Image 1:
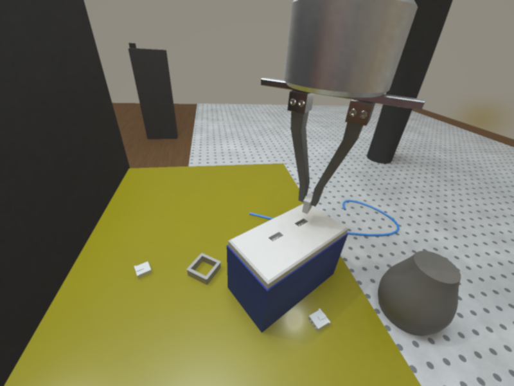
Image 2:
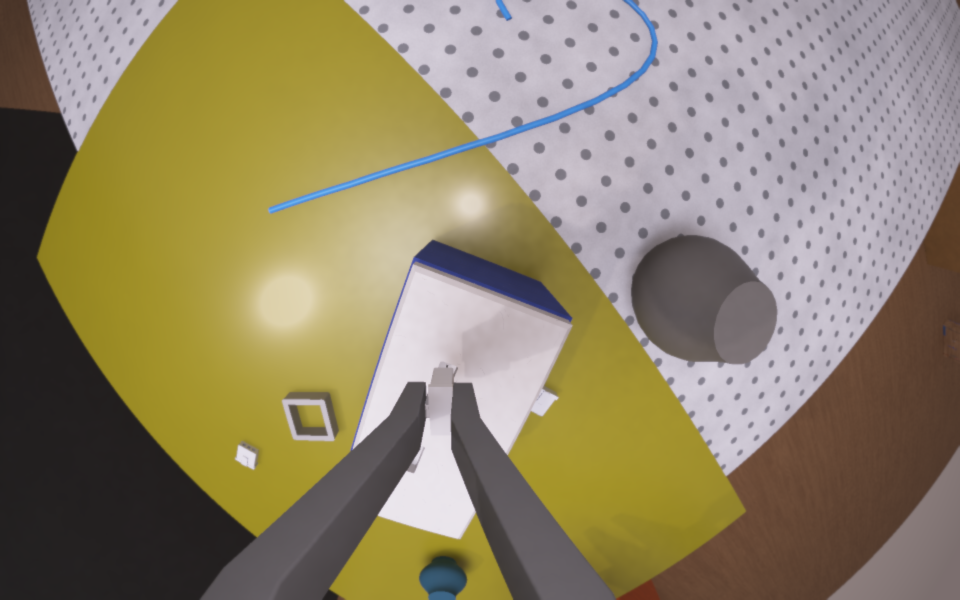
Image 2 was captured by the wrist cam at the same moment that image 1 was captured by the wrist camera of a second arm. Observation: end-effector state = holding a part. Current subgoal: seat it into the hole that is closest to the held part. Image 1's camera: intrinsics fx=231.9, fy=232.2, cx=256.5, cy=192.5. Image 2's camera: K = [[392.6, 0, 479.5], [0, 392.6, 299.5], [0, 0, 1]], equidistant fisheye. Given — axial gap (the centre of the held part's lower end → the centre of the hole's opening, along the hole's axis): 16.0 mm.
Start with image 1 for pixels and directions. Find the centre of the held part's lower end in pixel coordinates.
(306, 209)
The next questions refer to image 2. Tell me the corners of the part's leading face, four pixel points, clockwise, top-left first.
(433, 367), (453, 367), (454, 408), (435, 408)
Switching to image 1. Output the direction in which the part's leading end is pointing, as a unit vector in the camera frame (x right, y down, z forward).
[-0.05, 0.83, 0.55]
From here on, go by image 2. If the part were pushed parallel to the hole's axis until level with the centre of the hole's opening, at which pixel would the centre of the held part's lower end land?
(446, 369)
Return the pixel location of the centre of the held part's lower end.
(444, 388)
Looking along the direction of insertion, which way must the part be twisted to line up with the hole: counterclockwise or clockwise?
clockwise
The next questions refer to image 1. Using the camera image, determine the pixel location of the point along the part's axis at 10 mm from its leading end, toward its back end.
(308, 202)
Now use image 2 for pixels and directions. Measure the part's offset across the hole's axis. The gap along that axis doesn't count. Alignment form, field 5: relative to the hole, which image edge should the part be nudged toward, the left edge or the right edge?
Left edge
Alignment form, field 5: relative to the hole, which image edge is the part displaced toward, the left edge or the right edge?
Right edge
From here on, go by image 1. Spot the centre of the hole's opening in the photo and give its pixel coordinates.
(301, 222)
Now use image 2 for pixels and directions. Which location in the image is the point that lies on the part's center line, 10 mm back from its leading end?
(442, 402)
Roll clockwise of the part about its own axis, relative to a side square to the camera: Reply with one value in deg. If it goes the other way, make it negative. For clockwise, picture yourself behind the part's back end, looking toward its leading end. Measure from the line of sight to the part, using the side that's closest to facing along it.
-8.7
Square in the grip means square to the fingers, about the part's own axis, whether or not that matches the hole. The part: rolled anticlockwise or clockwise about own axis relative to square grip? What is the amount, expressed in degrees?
0.6° anticlockwise
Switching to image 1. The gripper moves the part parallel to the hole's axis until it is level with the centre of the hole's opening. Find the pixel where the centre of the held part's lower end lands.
(304, 220)
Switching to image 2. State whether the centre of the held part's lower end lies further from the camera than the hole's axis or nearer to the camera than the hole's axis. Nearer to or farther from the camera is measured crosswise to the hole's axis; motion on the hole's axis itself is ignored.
Nearer
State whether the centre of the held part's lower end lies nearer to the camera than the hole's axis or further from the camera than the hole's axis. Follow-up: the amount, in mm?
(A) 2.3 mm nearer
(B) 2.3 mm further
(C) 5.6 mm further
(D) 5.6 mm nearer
D
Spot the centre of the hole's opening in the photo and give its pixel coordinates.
(442, 381)
